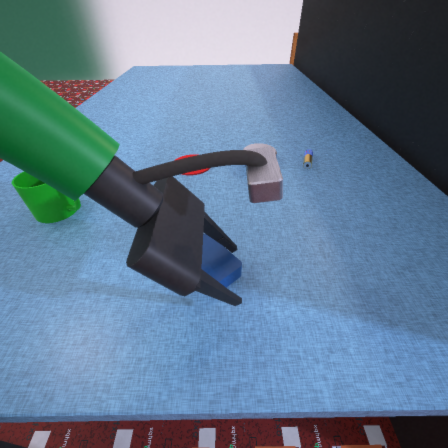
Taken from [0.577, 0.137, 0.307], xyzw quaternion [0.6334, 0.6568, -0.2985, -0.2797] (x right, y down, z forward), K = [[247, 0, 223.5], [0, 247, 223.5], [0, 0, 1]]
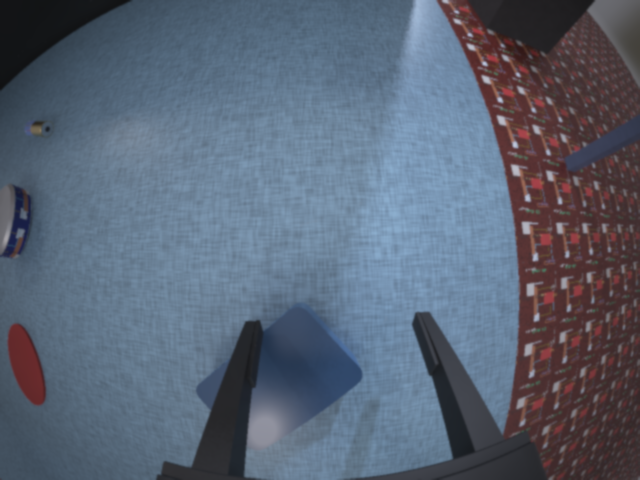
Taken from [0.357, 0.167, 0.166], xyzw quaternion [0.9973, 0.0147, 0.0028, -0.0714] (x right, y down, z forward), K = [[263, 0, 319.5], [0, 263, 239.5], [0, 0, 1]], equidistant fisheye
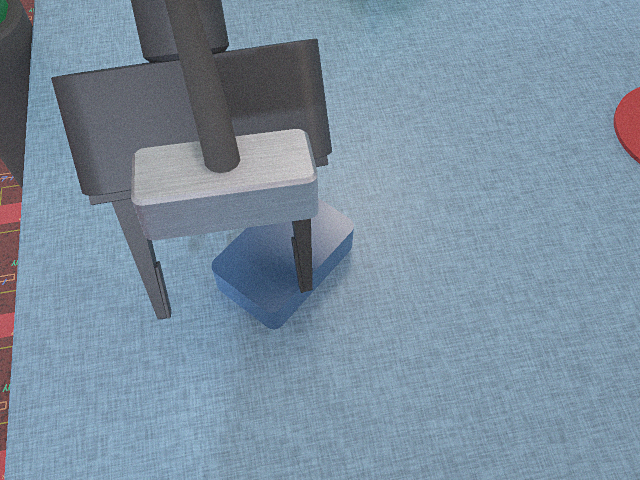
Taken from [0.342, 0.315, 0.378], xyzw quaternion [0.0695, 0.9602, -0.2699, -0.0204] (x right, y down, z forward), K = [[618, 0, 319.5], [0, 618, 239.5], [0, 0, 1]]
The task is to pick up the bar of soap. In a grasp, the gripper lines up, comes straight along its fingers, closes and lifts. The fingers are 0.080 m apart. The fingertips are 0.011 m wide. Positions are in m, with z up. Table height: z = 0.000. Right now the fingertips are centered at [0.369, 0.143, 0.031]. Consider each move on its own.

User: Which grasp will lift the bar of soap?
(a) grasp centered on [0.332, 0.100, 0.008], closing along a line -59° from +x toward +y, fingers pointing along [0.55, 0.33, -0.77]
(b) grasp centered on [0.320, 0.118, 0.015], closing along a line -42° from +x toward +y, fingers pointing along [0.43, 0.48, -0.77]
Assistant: (a)

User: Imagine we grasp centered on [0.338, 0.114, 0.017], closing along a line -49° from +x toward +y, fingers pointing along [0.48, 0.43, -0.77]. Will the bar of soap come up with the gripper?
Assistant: Yes.

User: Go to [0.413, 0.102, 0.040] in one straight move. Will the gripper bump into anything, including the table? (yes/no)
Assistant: no
